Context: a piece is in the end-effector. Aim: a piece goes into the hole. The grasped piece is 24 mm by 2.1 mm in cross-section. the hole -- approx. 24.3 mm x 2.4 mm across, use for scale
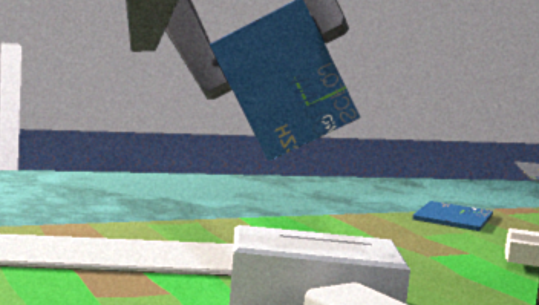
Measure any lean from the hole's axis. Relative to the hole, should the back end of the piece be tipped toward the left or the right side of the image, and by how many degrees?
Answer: Toward the right side, 30 degrees
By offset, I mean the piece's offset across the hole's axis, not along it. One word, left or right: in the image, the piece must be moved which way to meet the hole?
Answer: right
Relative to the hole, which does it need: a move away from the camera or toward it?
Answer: away
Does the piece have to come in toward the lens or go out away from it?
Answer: out
